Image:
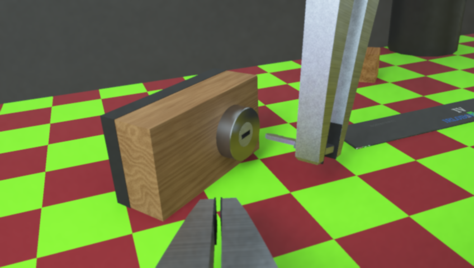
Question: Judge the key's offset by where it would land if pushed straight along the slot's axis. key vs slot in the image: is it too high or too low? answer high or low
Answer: high
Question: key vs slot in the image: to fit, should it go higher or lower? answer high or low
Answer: low
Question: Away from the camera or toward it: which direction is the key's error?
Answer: Away from the camera.
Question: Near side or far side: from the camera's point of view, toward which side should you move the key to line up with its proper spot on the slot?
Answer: Near side
